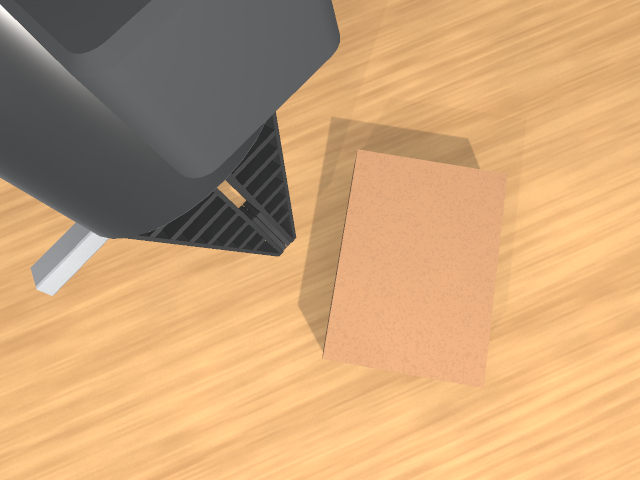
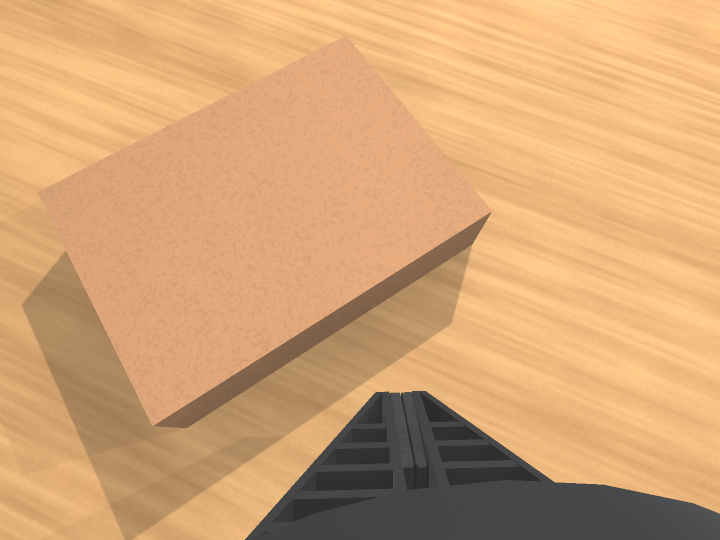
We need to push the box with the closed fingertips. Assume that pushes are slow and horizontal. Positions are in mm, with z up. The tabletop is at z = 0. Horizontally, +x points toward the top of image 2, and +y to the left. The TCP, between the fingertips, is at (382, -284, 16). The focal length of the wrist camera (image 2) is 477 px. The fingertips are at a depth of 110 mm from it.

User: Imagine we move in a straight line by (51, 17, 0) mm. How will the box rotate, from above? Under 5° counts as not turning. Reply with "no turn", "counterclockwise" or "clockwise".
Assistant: counterclockwise
